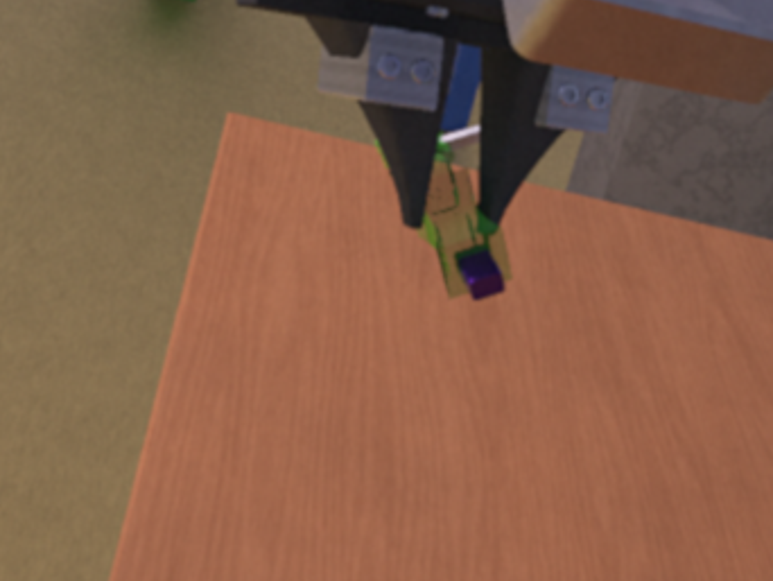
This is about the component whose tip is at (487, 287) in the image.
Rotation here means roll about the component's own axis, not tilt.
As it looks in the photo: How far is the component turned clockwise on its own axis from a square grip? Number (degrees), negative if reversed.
-27

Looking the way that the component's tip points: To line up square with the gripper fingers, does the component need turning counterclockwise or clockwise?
counterclockwise

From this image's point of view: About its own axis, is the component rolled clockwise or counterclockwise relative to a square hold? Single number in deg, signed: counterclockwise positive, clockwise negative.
+27
